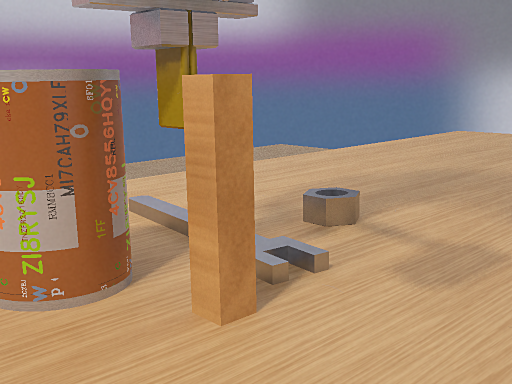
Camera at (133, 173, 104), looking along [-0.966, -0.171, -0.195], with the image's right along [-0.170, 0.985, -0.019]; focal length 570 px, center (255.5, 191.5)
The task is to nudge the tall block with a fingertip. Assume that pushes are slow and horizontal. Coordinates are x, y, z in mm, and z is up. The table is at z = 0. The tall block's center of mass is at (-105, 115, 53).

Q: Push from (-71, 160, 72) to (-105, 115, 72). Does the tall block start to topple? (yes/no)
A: yes

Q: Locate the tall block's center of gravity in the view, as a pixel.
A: (220, 198)
